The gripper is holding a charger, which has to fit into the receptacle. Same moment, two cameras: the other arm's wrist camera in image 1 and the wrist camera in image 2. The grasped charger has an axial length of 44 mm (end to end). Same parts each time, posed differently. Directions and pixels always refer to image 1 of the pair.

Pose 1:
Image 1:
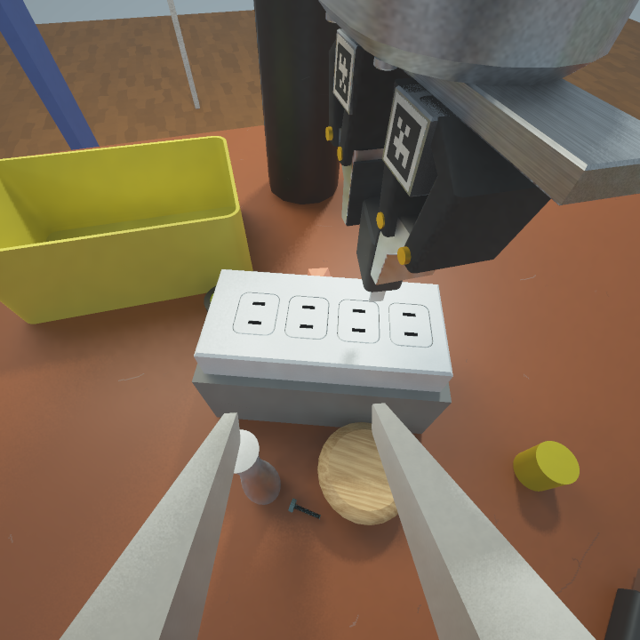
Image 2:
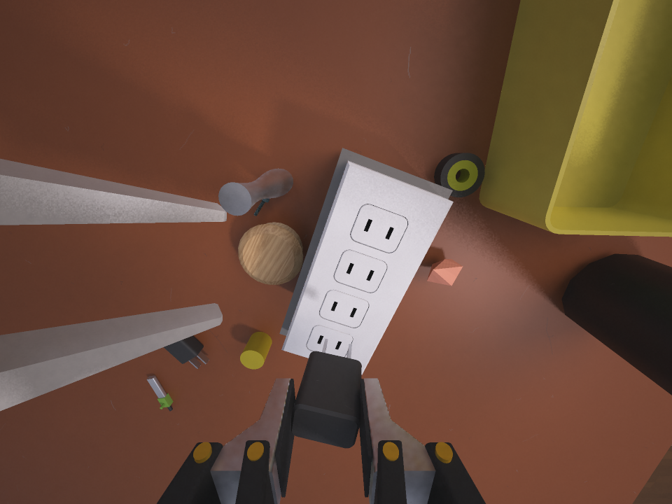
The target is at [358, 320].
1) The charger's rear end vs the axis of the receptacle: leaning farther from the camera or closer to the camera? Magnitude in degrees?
Closer, 5 deg
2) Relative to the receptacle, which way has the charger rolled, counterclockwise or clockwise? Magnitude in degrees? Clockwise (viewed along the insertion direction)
Counterclockwise, 10 deg
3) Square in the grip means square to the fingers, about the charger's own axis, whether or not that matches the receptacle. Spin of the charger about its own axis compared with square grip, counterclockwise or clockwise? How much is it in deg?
Clockwise, 10 deg

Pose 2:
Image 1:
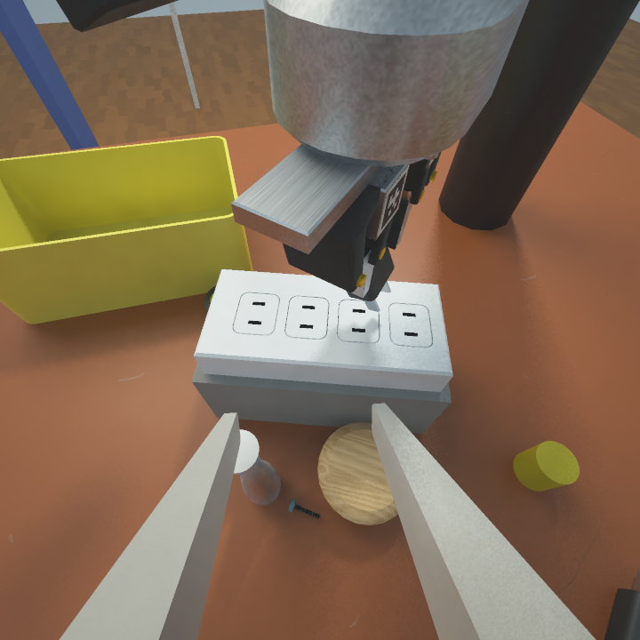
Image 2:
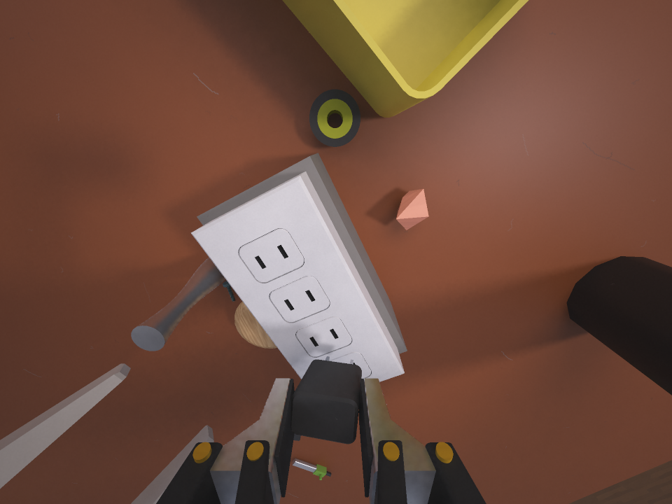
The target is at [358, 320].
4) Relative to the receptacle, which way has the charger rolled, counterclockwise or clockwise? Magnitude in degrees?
Clockwise, 29 deg
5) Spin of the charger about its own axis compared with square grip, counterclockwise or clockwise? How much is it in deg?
Clockwise, 4 deg

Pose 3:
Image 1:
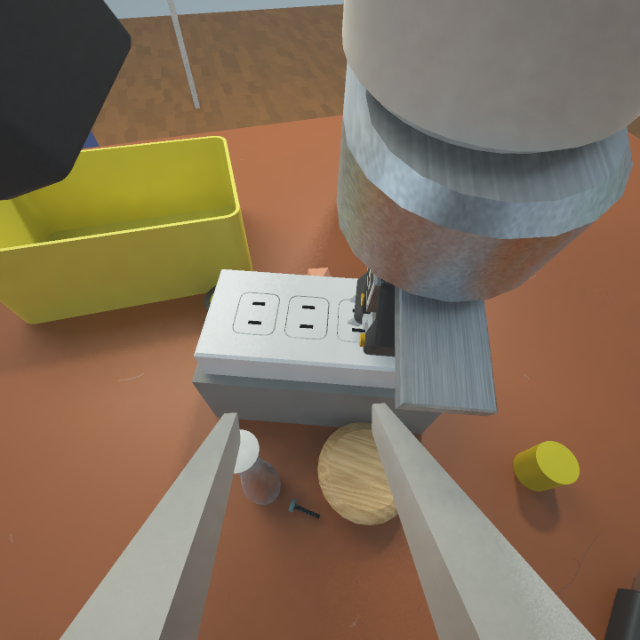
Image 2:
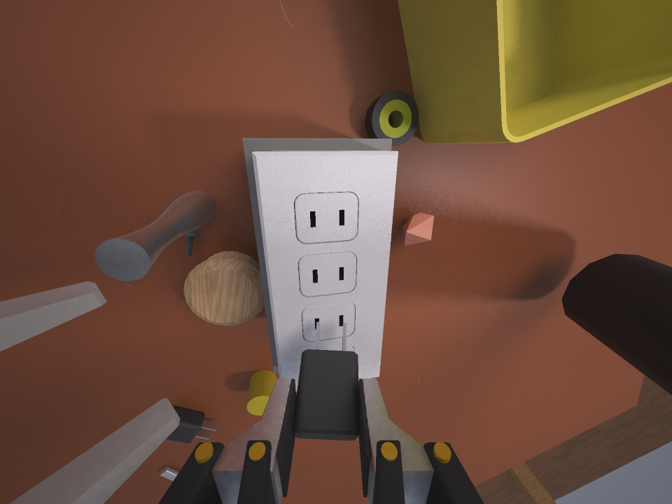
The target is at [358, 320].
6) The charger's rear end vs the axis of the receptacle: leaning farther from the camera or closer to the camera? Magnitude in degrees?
Closer, 10 deg
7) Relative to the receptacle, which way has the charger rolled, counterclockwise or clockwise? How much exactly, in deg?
0 deg
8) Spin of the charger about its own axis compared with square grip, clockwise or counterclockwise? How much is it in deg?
Clockwise, 2 deg

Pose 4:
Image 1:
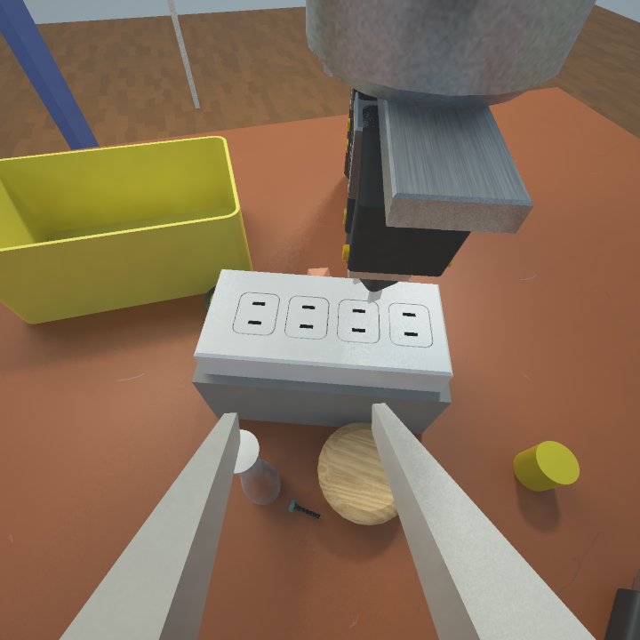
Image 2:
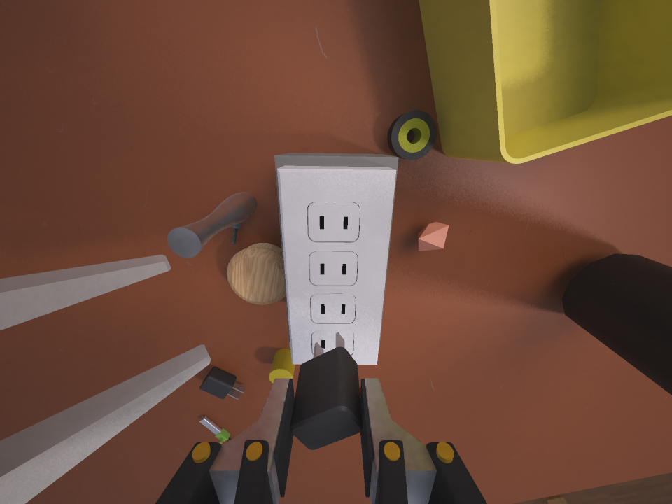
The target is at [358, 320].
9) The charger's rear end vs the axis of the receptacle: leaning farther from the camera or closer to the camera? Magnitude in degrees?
Closer, 1 deg
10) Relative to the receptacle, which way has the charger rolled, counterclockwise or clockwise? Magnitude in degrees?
Counterclockwise, 32 deg
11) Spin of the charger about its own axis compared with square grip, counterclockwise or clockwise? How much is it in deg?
Counterclockwise, 31 deg

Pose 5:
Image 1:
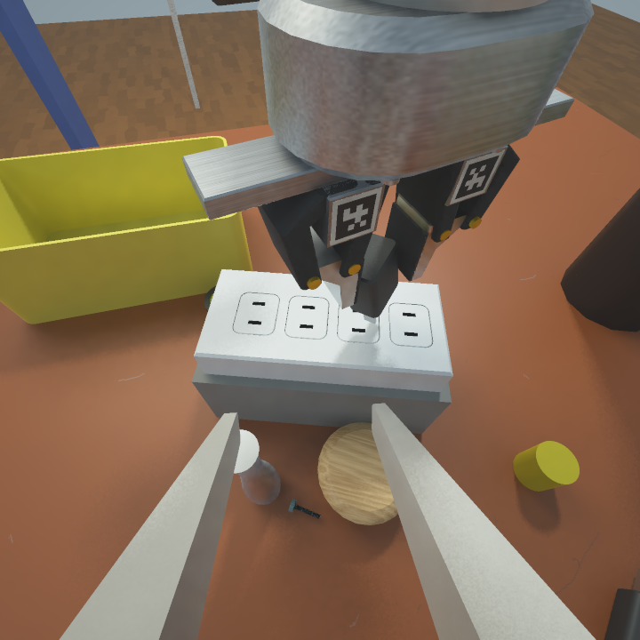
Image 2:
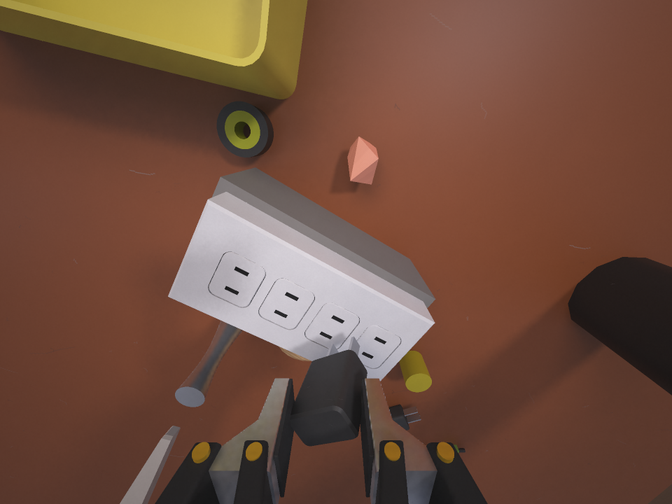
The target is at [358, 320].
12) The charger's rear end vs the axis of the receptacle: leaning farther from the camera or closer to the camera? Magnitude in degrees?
Closer, 7 deg
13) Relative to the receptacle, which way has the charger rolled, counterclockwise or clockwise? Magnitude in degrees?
Clockwise, 28 deg
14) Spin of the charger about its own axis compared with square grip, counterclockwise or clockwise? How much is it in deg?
Counterclockwise, 31 deg
